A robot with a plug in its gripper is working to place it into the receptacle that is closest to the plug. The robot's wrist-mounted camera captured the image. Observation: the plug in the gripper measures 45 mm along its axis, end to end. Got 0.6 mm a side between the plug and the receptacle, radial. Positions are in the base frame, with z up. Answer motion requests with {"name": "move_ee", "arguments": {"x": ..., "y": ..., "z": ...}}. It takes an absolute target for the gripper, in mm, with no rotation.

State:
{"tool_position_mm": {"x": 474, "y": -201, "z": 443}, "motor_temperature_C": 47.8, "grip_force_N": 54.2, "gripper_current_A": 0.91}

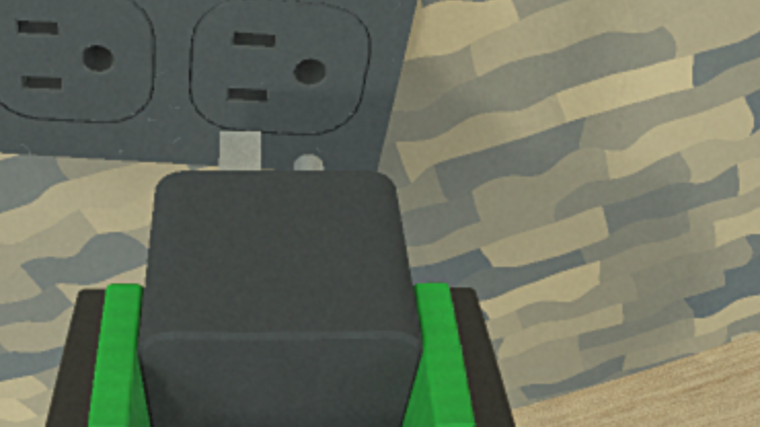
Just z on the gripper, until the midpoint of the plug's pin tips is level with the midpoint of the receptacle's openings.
{"name": "move_ee", "arguments": {"x": 474, "y": -201, "z": 417}}
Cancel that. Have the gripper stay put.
{"name": "move_ee", "arguments": {"x": 474, "y": -201, "z": 443}}
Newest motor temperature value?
47.8 C
